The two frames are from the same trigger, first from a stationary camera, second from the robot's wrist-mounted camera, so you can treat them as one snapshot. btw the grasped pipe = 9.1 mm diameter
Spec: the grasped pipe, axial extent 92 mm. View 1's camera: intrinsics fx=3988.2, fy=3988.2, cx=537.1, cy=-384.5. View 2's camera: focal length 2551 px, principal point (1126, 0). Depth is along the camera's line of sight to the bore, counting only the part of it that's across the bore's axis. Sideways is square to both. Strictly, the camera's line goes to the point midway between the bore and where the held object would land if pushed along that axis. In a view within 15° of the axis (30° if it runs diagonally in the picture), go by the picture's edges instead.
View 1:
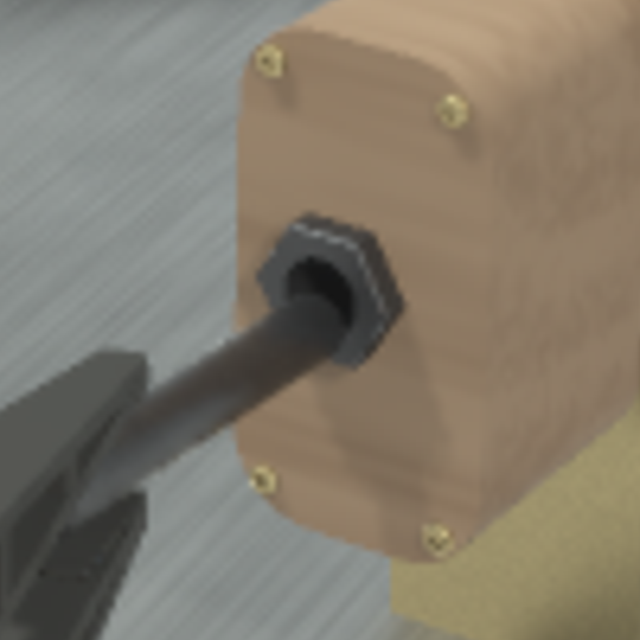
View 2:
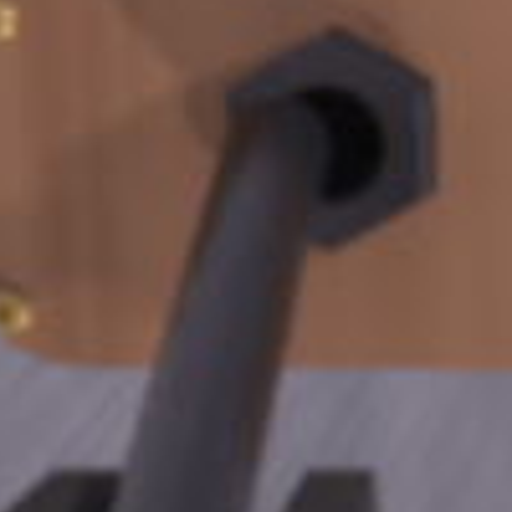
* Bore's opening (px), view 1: (320, 297)
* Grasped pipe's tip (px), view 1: (311, 329)
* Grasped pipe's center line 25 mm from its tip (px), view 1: (238, 375)
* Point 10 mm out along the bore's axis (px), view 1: (276, 327)
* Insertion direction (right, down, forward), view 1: [0.51, -0.23, 0.83]
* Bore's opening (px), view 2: (324, 144)
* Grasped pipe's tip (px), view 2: (276, 144)
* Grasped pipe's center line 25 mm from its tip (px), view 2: (246, 263)
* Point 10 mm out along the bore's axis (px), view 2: (289, 166)
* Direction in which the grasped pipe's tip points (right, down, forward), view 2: [-0.21, -0.33, 0.92]
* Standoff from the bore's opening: 1.5 mm
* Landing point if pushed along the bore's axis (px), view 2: (282, 141)
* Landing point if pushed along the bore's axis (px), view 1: (317, 324)

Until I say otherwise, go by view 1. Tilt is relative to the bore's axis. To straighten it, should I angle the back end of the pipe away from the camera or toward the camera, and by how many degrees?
Away from the camera, 17 degrees

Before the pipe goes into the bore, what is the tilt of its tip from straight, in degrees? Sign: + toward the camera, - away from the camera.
-17°

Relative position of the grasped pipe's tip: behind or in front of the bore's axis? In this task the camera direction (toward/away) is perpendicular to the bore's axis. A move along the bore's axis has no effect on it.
Behind

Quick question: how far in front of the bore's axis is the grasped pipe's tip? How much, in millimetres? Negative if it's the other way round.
-2.8

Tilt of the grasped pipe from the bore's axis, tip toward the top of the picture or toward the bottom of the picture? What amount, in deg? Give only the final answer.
Down, 1 deg
